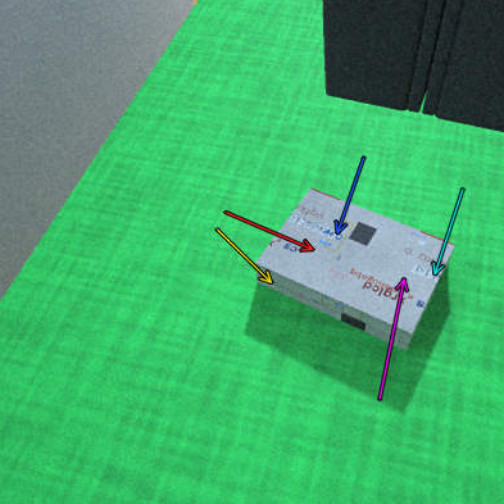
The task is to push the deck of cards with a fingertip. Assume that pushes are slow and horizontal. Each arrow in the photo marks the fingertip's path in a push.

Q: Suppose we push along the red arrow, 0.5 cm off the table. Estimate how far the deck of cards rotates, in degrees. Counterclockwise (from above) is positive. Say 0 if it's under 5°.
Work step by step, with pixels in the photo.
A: The push goes from [225, 212] to [312, 249].
In the photo, it goes mostly right.
The center of mass is at [355, 263]. Projected to the push's height, it's at [354, 267].
The push's line passes through the center of mass.
Pushing right, through the center of mass, slides it with almost no turn.
Answer: 0
